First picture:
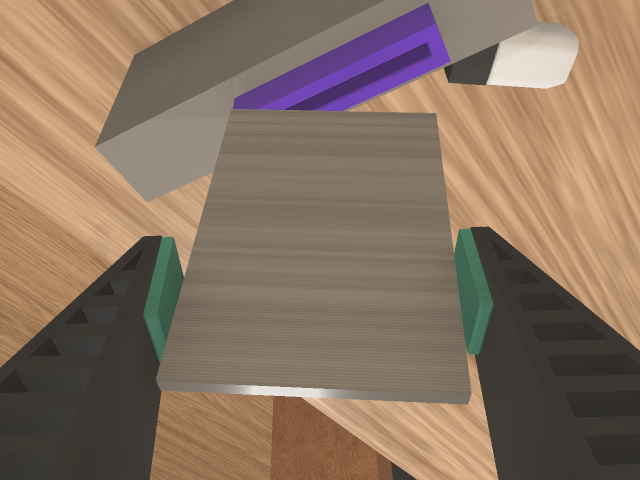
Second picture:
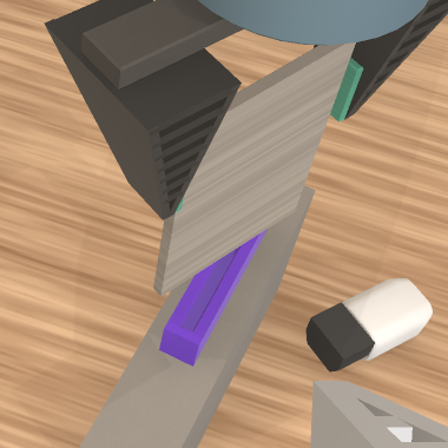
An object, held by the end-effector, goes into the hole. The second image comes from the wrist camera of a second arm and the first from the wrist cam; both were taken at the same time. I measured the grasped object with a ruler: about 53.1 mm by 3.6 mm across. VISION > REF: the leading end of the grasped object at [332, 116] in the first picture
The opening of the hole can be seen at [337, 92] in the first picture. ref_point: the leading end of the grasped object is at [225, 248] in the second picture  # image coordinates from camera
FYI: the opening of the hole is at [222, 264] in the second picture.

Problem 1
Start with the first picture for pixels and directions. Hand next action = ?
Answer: Swing the object's back end 5.0 degrees to the right and 2.8 degrees toward the viewer, pivoting on its tip. Twist it 26.3 degrees anticlockwise, as seen from its back end. Move the object 2 mm to the right and 1 mm toward the viewer. Then slide it straight in.
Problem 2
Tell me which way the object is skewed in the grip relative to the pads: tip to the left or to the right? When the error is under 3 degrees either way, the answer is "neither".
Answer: right
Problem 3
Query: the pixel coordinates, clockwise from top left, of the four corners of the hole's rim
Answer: [249, 126], [426, 43], [432, 55], [256, 136]
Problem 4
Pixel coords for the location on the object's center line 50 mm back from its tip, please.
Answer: [321, 260]
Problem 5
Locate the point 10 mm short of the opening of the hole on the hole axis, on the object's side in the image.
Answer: [338, 112]
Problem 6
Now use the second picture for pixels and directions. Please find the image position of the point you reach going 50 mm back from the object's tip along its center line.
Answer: [251, 153]
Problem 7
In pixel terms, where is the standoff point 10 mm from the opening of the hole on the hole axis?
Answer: [227, 245]
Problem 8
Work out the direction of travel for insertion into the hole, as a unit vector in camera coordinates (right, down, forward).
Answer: [-0.06, 0.60, 0.80]
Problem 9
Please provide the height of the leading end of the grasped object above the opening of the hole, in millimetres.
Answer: 10 mm
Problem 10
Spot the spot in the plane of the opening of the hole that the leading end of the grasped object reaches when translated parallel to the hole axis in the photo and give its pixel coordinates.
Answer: [220, 268]
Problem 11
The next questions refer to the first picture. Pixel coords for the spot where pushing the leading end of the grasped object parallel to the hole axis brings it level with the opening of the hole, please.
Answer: [331, 95]
